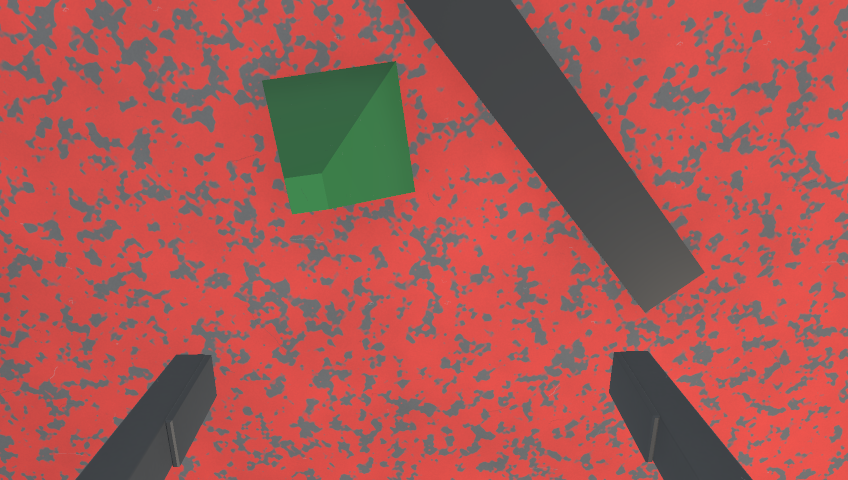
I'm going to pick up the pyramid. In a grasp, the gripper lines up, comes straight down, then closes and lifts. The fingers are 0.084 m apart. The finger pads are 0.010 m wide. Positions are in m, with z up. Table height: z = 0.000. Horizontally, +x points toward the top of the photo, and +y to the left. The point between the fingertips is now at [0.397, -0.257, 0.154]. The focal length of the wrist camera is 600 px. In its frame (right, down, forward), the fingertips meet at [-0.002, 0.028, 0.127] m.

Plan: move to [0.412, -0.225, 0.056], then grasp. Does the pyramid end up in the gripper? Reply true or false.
true

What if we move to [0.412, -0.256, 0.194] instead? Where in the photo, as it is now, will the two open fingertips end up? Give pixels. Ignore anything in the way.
[109, 444] and [705, 438]

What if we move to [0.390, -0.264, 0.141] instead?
[267, 370] and [620, 368]

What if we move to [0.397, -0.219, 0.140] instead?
[66, 343] and [428, 340]
